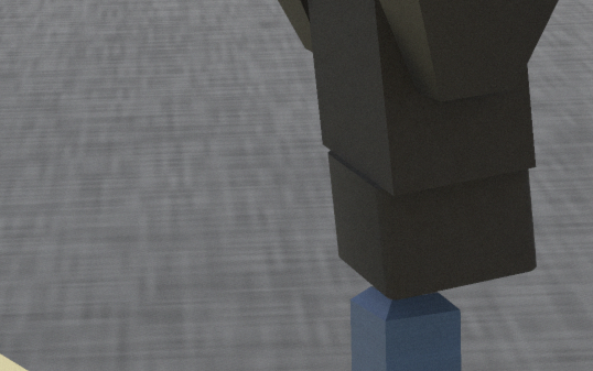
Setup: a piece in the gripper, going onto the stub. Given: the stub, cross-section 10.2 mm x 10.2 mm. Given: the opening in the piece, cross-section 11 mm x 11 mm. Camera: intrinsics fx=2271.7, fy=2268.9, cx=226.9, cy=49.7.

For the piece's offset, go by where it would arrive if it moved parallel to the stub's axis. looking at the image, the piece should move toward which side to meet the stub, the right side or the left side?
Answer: the left side
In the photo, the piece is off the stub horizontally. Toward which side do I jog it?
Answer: The left side
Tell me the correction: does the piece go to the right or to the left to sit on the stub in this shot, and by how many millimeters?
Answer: To the left, 4 millimeters
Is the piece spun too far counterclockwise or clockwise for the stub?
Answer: Clockwise
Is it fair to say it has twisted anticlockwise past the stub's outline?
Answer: No
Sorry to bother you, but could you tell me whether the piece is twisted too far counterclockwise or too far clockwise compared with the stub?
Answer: Clockwise
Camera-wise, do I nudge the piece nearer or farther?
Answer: nearer
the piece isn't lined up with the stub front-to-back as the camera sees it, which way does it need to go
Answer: forward, toward the camera
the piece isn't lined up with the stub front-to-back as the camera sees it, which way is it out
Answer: back, away from the camera
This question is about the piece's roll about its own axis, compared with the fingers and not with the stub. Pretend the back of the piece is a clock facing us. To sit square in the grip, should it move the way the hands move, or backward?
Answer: It should move backward, 5°.
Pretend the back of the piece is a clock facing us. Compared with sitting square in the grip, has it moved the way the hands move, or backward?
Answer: It has moved the way the hands move, 5°.
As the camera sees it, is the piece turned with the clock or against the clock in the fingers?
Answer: with
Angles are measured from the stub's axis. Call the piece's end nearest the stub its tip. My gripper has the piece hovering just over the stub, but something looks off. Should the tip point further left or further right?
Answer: Further left.
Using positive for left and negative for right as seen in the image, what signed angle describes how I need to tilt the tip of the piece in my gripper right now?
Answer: 4°
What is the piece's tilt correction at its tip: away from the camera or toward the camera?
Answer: The tip needs 4° toward the camera.
